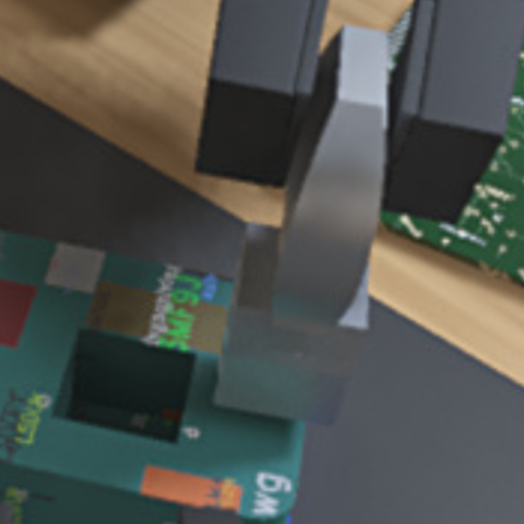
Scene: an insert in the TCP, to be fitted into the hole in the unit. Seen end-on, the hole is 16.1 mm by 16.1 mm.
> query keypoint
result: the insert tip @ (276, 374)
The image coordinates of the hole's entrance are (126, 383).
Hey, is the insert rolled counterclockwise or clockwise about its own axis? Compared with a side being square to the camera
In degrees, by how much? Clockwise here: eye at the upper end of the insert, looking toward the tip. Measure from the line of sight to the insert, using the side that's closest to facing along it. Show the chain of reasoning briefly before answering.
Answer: Across its tip, its midline runs from (221, 363) to (332, 384)
Square to the camera, that would run from (223, 358) to (331, 389)
So it's rolled about 7° counterclockwise
Answer: 7° counterclockwise

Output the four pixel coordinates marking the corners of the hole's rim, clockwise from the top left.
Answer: (78, 327), (197, 352), (177, 444), (50, 416)

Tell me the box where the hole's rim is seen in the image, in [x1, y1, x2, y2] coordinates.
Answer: [50, 327, 197, 444]

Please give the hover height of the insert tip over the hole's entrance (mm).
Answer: 4.6

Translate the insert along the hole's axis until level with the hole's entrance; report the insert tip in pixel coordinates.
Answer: (270, 397)
